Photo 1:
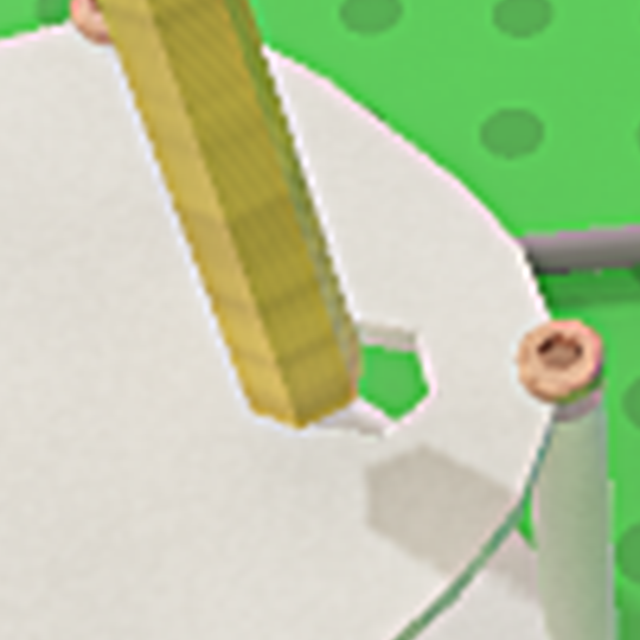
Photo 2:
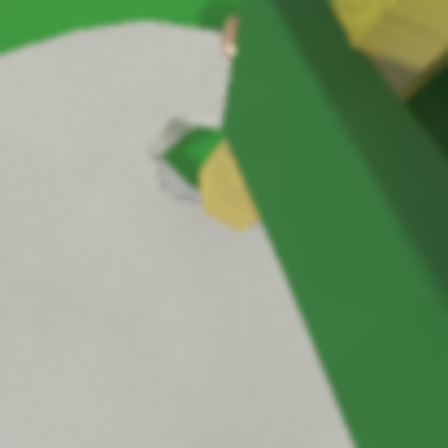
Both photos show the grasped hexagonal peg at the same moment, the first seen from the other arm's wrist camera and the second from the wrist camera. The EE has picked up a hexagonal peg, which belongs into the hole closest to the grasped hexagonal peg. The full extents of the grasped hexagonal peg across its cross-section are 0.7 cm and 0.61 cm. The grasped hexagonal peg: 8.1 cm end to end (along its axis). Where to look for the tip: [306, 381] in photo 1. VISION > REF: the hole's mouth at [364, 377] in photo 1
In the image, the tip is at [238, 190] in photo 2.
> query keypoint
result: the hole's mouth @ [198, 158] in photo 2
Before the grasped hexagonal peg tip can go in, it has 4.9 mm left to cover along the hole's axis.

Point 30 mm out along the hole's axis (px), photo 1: [309, 49]

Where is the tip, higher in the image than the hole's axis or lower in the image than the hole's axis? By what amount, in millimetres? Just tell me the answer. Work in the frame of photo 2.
Lower, 3.9 mm
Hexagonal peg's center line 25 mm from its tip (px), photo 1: [196, 65]
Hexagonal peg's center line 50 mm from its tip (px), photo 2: [353, 70]
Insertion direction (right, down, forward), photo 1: [-0.04, 0.67, 0.74]
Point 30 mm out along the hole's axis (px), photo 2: [314, 68]

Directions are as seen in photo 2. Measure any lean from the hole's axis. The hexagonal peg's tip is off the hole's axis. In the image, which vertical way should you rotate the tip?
Down

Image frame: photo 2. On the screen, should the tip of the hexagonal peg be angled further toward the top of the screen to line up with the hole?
No
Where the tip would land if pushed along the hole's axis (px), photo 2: [221, 202]
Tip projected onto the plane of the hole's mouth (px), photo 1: [315, 428]

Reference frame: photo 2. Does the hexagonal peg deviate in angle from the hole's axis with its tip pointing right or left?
Right

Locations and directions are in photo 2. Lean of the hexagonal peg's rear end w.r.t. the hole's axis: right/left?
Left

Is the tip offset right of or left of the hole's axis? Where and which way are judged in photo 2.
Right

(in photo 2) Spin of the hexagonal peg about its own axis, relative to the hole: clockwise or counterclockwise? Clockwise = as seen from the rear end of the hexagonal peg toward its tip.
Clockwise

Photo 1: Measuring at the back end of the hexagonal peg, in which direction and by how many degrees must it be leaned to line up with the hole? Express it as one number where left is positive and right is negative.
-5°
